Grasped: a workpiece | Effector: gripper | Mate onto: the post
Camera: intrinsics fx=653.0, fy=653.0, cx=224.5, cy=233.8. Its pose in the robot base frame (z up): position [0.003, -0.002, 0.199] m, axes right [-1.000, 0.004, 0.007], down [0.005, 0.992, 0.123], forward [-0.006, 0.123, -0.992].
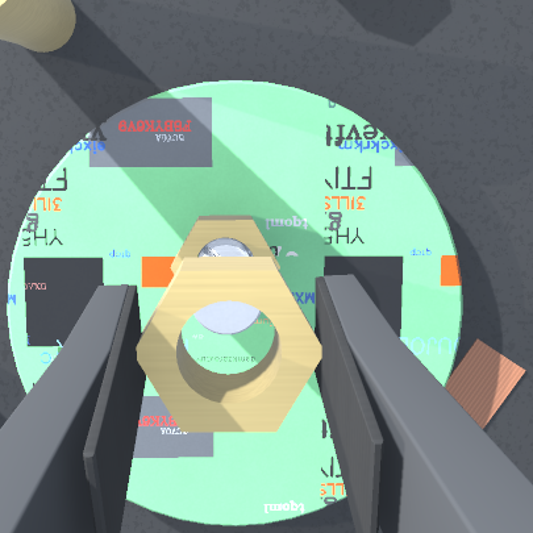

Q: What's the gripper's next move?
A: It's lined up and straight, so push it straight on.

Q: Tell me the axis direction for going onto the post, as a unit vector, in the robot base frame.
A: [0.00, 0.00, -1.00]

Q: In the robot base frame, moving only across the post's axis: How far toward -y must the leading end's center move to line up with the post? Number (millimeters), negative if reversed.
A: 0.0

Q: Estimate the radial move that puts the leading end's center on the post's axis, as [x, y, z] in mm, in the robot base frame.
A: [0.0, 0.0, 0.0]

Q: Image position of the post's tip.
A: x=226, y=299

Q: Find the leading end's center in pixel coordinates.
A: x=228, y=329

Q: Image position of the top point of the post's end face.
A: x=226, y=265

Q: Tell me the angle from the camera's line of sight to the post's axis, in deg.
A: 13°

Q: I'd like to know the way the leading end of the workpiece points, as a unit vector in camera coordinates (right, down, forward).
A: [-0.01, -0.12, 0.99]

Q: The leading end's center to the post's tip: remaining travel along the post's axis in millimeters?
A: Hard to tell from nearly end-on: probably 14 to 29 mm. A look from the side would help.

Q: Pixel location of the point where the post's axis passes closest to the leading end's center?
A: x=228, y=329
